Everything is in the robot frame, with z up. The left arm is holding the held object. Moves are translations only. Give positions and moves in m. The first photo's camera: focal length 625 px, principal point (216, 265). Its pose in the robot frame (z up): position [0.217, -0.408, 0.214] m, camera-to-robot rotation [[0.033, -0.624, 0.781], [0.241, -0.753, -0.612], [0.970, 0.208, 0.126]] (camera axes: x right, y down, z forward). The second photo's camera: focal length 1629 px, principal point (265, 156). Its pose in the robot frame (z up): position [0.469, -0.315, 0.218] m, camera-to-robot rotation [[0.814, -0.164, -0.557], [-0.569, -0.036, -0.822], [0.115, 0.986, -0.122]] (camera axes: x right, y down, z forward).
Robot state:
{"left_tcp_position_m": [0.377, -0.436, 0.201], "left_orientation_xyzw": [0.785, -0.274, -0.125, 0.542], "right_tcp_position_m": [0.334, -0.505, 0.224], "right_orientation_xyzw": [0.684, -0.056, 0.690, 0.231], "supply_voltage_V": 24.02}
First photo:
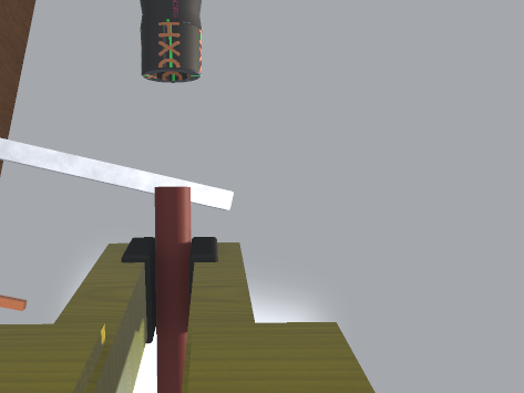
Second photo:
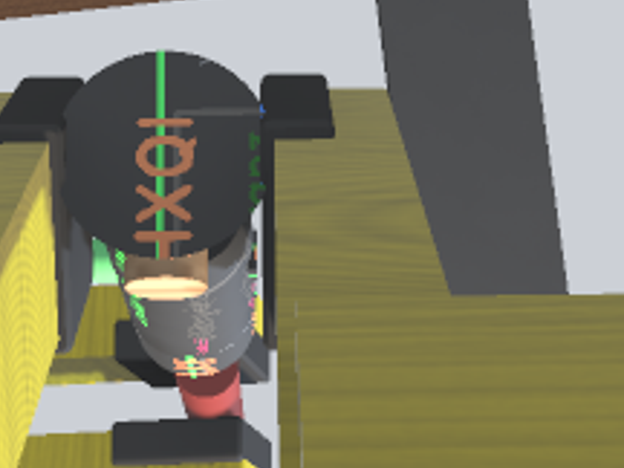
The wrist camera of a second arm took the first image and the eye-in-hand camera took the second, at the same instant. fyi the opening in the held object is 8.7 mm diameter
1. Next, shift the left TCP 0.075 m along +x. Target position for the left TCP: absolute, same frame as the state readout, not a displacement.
[0.452, -0.436, 0.201]

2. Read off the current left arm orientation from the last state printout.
[0.785, -0.274, -0.125, 0.542]
